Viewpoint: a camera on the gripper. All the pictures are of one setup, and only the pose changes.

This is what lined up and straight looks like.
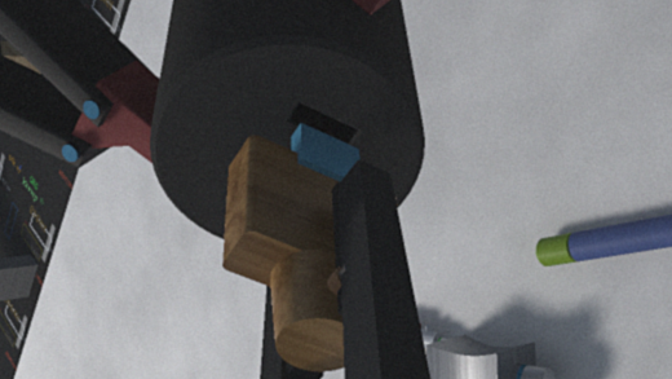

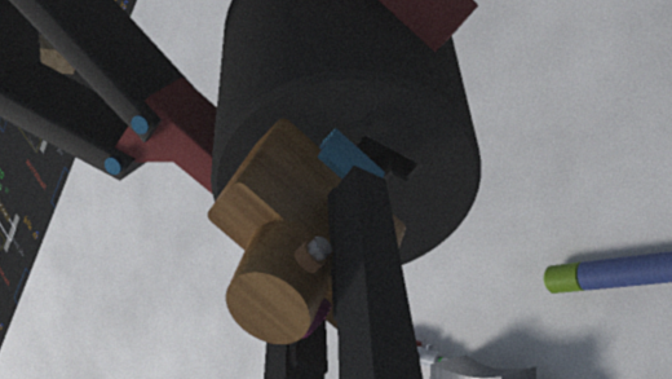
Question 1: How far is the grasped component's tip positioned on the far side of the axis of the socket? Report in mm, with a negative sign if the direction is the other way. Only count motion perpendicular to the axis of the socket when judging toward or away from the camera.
-4.7
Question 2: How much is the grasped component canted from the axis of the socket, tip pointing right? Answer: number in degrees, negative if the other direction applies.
15.3
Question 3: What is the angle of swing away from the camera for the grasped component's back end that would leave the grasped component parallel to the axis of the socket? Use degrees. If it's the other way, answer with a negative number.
13.0
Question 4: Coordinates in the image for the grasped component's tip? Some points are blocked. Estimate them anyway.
(340, 169)

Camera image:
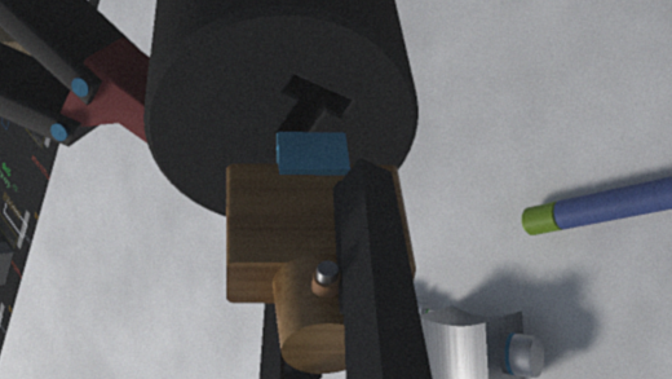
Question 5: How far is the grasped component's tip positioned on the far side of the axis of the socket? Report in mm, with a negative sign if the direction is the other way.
3.5
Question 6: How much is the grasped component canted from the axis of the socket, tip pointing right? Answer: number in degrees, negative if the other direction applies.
0.0
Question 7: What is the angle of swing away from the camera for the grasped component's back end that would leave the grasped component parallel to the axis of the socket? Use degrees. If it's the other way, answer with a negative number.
0.0
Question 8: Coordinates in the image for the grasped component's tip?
(309, 157)

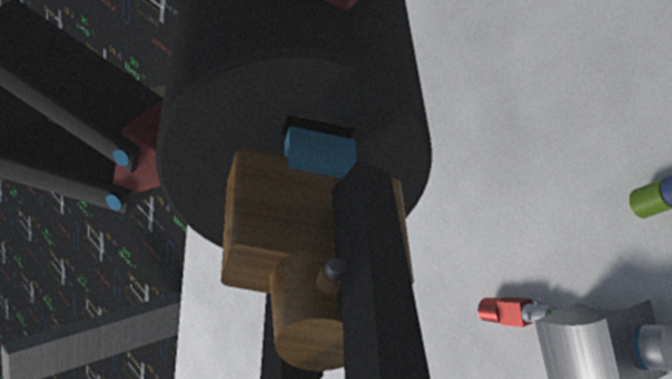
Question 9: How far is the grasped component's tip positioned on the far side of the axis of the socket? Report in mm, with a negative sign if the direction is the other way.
0.0
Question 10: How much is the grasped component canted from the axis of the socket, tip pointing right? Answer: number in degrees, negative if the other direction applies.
0.0
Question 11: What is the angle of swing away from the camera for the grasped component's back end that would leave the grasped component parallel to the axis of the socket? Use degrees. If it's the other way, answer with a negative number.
0.0
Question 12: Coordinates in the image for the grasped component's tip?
(313, 157)

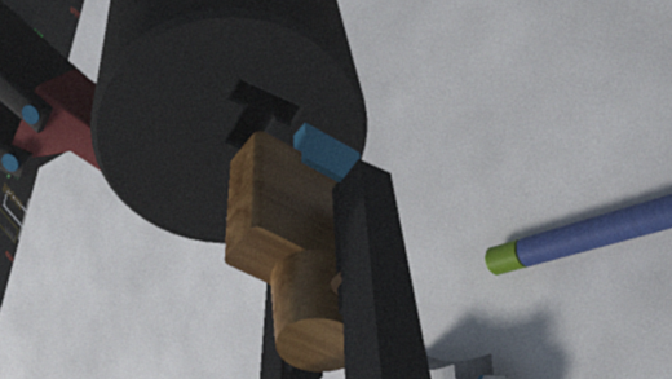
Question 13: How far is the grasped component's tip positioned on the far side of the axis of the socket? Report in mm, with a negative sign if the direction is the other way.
5.1
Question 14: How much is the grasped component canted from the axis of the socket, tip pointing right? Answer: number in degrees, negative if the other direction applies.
4.8
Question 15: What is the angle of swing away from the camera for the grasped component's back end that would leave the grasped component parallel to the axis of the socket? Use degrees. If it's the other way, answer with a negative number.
-4.3
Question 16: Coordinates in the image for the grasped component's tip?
(312, 157)

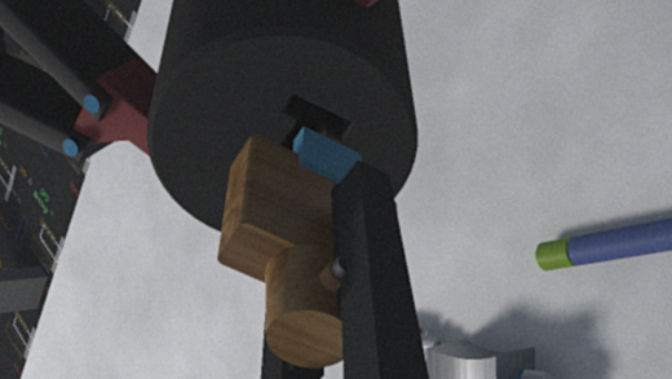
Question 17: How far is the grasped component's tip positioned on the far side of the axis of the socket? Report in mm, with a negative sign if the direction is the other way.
1.2
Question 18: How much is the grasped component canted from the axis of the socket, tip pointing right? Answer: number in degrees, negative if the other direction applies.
1.6
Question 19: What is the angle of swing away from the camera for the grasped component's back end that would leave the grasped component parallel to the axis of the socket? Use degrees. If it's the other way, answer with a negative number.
2.0
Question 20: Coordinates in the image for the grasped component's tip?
(315, 162)

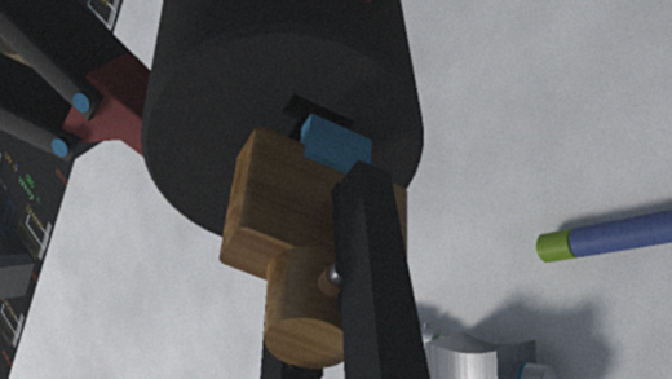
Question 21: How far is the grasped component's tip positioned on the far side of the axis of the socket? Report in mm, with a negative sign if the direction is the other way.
2.0
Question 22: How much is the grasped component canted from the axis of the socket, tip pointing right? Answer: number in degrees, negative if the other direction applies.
5.6
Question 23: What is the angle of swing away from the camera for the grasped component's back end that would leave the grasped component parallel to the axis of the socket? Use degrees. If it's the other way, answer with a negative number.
-2.4
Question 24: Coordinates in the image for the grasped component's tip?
(325, 147)

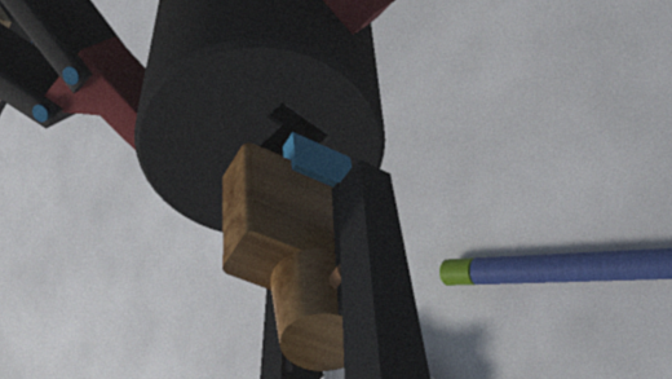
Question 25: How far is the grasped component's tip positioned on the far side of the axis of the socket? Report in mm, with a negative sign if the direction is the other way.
-8.4
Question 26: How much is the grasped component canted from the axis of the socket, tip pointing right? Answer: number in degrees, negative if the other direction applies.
-2.8
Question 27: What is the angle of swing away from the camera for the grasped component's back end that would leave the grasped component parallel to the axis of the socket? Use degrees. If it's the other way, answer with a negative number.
3.6
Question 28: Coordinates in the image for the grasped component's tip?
(304, 167)
